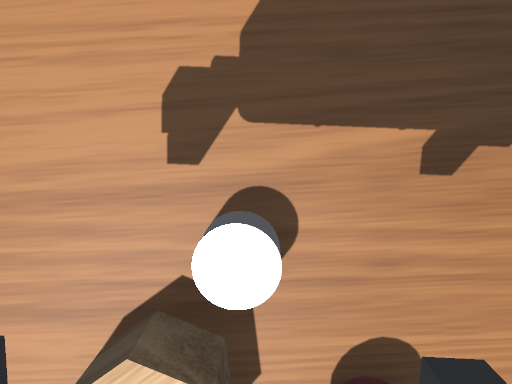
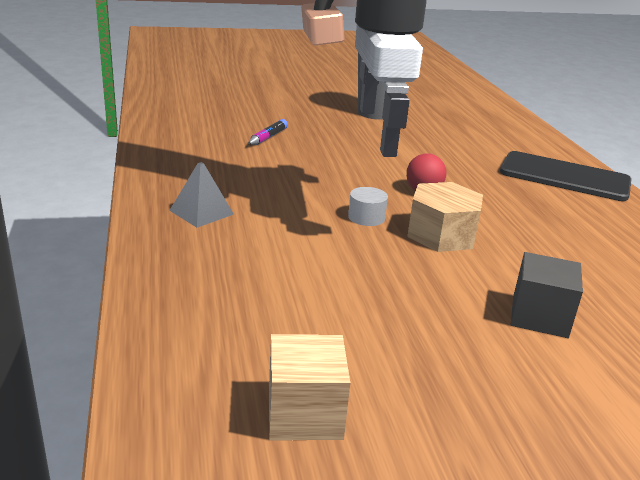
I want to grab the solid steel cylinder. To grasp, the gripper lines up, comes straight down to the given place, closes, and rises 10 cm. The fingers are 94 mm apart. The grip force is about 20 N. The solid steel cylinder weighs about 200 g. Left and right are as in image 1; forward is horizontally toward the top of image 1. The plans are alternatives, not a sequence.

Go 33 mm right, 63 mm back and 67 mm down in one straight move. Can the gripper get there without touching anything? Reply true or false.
false

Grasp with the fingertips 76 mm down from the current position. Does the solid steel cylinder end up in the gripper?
Yes

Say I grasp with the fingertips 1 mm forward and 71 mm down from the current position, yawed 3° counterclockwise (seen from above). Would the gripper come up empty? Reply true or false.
false

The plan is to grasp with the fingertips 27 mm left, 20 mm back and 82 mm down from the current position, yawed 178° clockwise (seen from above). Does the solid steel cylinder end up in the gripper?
No.

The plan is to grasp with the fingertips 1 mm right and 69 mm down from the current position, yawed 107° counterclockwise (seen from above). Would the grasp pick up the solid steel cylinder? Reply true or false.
true

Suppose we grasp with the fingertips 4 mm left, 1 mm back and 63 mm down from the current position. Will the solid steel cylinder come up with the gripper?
No.

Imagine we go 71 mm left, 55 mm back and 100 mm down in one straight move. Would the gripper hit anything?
Yes.

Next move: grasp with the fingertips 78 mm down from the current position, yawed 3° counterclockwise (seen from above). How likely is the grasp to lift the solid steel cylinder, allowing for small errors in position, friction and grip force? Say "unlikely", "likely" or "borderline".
likely

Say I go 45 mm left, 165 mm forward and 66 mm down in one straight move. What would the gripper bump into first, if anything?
The solid steel pyramid

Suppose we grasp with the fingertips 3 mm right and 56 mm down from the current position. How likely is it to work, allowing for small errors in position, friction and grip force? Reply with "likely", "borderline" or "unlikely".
unlikely
